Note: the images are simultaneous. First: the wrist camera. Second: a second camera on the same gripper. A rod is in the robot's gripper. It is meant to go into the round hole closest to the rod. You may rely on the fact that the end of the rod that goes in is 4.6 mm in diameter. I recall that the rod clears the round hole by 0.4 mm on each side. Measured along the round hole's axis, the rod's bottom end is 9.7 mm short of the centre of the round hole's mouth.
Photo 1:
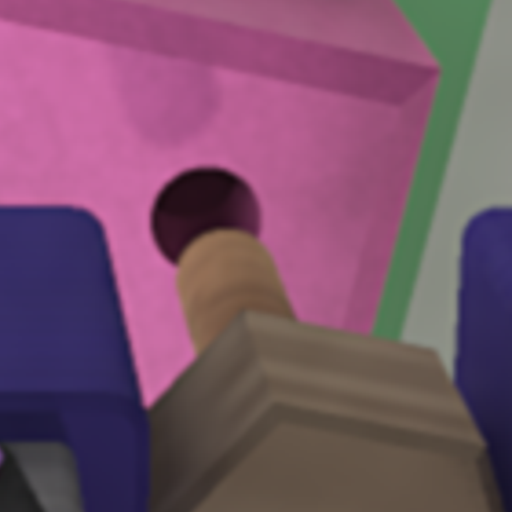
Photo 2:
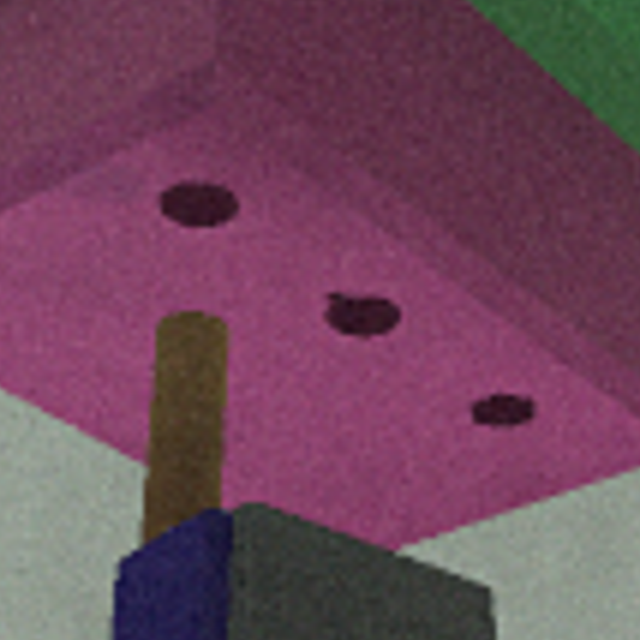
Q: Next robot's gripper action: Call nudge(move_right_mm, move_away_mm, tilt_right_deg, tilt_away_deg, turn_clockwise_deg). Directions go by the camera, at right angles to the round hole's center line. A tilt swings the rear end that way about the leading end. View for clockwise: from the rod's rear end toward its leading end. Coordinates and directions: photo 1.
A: nudge(0.0, -0.1, 0, 0, 0)
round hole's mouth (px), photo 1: (205, 220)
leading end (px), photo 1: (226, 279)
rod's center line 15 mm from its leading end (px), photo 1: (260, 381)
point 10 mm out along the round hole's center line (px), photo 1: (225, 278)
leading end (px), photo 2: (193, 330)
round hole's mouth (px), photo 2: (198, 205)
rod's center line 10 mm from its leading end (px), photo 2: (184, 473)
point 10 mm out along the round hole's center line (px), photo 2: (190, 335)
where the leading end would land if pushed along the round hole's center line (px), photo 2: (201, 205)
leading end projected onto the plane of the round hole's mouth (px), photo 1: (207, 223)
